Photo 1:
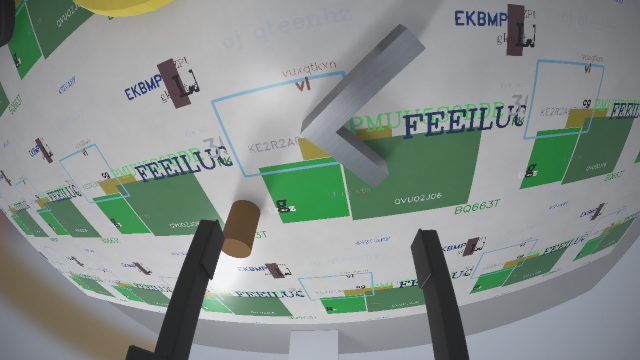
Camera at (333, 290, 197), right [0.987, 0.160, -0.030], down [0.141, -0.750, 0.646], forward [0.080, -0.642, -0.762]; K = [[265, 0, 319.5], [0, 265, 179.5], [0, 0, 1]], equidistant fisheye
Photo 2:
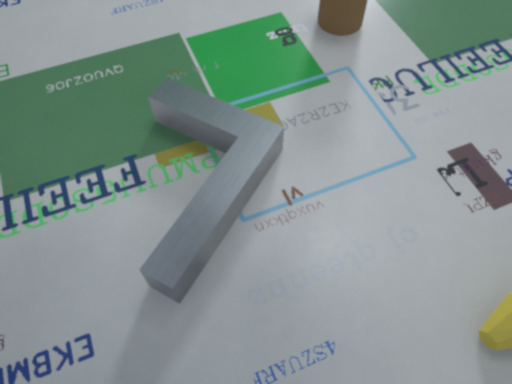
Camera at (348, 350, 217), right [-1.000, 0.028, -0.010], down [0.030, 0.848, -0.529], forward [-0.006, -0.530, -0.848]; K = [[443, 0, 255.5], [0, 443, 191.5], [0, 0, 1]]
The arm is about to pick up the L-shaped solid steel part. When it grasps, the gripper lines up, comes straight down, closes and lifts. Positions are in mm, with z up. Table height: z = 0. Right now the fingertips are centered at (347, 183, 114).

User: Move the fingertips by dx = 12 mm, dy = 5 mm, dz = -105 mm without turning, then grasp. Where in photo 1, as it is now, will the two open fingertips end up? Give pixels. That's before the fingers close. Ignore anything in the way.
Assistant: (274, 126) and (399, 132)

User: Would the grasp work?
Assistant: Yes

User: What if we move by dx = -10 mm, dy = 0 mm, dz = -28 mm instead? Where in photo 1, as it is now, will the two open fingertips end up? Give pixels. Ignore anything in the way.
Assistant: (219, 190) and (389, 198)

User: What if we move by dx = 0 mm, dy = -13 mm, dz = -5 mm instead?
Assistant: (226, 236) and (403, 244)

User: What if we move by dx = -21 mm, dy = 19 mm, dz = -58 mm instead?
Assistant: (215, 137) and (374, 142)

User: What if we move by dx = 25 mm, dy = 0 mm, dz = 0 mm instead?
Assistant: (267, 236) and (452, 240)

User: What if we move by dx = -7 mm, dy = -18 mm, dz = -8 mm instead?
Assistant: (217, 235) and (388, 244)

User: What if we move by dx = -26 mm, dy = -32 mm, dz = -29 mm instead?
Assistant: (203, 218) and (350, 228)

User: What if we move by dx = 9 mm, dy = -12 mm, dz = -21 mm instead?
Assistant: (246, 217) and (412, 223)
